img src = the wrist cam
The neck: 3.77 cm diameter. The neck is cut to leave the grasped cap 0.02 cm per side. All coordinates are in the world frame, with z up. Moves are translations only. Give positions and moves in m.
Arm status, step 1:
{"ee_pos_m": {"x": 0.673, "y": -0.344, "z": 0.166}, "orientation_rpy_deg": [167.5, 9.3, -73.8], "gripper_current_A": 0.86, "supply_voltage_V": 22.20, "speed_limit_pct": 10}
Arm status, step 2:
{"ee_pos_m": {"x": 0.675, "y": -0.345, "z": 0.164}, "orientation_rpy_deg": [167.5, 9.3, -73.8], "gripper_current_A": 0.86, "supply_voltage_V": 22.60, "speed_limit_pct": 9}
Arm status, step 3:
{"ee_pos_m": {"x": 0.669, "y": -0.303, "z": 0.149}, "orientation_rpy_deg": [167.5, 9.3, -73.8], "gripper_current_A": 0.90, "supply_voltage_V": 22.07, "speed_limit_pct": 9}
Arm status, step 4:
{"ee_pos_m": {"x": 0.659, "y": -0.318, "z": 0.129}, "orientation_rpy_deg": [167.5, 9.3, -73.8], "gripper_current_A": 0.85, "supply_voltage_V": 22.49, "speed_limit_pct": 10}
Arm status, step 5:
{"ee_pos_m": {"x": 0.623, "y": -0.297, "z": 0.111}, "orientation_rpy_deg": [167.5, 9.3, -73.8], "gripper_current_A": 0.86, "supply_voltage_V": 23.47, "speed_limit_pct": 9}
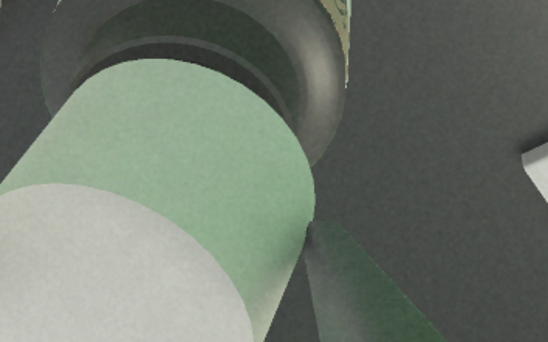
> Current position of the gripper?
{"x": 0.623, "y": -0.297, "z": 0.111}

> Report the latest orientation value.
[167.5, 9.3, -73.8]

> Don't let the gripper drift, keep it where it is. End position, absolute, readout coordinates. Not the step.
{"x": 0.623, "y": -0.297, "z": 0.111}

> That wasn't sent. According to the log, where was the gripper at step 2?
{"x": 0.675, "y": -0.345, "z": 0.164}
